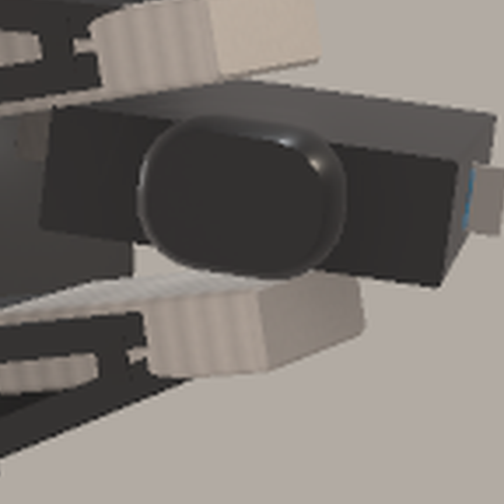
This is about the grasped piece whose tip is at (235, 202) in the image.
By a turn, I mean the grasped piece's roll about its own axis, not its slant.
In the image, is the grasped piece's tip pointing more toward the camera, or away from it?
toward
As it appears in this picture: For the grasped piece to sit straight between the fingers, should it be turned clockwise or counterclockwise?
counterclockwise
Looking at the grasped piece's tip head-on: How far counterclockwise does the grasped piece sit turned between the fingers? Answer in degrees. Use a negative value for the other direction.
-17
